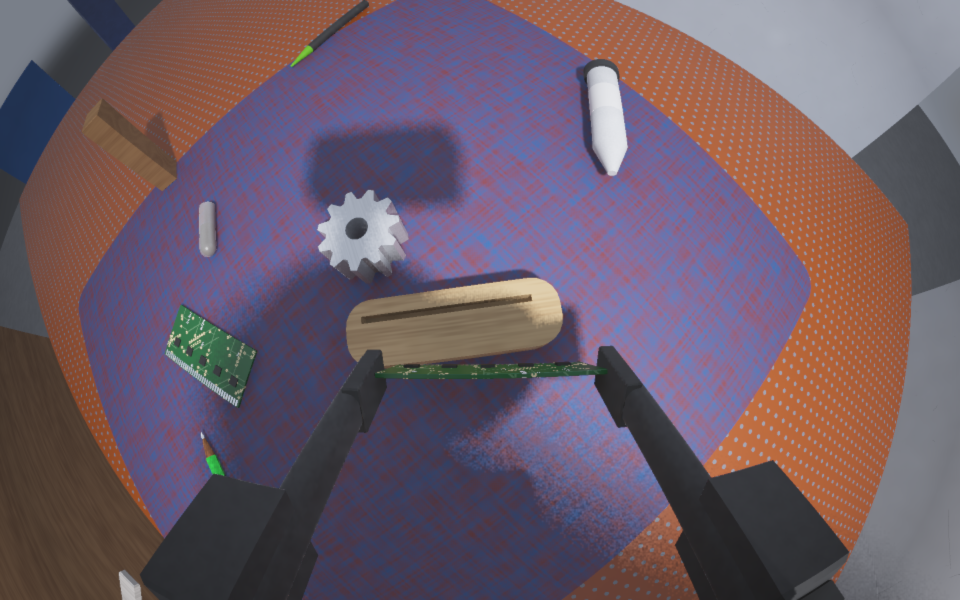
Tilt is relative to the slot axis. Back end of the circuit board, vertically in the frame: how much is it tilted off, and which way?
7.5°, down
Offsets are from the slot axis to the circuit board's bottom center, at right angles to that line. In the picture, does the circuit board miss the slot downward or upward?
It misses downward in the picture.
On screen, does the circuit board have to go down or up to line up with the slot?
Up
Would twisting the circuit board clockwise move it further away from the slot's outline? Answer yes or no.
Yes
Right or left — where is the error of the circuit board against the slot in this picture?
Right
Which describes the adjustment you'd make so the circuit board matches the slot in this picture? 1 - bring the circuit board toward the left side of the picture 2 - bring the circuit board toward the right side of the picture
1
